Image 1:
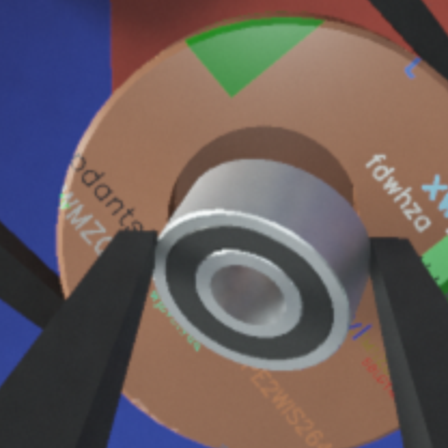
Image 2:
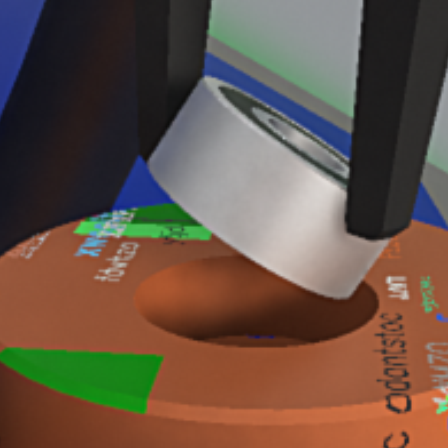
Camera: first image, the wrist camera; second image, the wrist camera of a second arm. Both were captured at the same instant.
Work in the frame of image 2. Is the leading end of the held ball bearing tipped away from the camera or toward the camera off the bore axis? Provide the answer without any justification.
toward

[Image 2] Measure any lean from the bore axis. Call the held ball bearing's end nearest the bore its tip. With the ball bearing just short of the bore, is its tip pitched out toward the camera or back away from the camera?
Out toward the camera

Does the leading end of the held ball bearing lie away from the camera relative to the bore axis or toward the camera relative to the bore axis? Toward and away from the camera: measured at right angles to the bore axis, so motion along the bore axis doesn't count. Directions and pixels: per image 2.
away

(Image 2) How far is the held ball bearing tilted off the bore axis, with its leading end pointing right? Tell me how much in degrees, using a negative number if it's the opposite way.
-32
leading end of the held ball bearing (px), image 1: (276,240)
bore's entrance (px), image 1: (263,220)
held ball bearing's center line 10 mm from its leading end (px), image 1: (254,282)
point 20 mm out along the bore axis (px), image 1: (262,255)
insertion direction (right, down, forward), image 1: [-0.02, -0.17, 0.98]
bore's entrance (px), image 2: (257,296)
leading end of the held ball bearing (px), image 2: (251,226)
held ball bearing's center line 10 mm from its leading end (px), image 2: (294,163)
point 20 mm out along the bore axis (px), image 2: (260,149)
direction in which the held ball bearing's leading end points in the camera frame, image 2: [-0.56, 0.80, 0.20]
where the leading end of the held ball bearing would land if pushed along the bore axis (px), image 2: (250,290)
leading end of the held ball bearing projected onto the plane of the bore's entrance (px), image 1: (276,225)

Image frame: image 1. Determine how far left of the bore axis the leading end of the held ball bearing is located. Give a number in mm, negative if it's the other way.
-2.1

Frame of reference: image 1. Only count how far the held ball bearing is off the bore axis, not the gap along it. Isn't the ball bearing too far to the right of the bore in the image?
Yes

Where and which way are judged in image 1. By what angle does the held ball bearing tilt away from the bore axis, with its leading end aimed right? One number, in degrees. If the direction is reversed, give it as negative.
20

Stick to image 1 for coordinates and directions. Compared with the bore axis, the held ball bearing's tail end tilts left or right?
left
